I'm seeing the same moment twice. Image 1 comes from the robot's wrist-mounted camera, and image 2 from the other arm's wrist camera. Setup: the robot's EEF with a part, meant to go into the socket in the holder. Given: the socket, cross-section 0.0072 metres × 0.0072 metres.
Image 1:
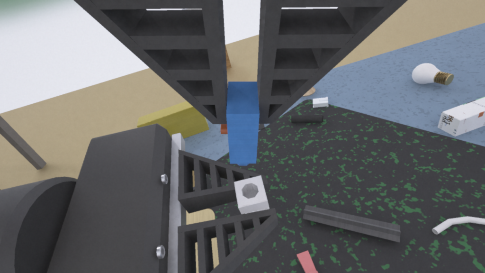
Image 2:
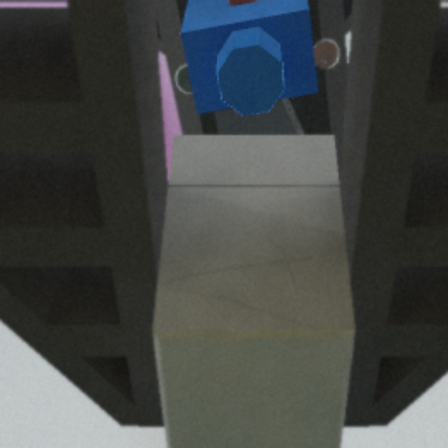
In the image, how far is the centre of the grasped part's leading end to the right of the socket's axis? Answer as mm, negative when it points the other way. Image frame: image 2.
-0.3
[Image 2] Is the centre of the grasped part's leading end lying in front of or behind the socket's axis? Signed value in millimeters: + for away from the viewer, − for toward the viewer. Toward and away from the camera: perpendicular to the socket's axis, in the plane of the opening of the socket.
1.4
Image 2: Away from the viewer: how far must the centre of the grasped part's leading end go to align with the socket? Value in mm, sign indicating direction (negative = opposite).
-1.4
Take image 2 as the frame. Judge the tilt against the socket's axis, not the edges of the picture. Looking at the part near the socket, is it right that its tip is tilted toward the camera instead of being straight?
Yes
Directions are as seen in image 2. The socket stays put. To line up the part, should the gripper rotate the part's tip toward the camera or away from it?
Rotate the tip 10° away from the camera.
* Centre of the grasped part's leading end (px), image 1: [242, 158]
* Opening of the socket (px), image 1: [249, 190]
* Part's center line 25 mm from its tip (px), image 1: [242, 105]
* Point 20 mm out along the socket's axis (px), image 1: [241, 166]
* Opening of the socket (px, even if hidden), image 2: [253, 203]
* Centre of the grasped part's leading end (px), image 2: [250, 80]
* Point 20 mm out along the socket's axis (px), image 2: [253, 88]
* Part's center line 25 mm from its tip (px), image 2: [250, 21]
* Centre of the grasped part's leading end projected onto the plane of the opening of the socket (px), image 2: [250, 217]
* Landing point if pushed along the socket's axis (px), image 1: [252, 189]
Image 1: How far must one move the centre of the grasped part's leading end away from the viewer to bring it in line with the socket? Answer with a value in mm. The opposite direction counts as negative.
-0.2
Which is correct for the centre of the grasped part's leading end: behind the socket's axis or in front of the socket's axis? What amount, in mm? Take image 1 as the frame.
Behind, 0.2 mm
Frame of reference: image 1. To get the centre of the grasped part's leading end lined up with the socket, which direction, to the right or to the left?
Left
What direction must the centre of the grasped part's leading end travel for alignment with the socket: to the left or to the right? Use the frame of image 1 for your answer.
Left
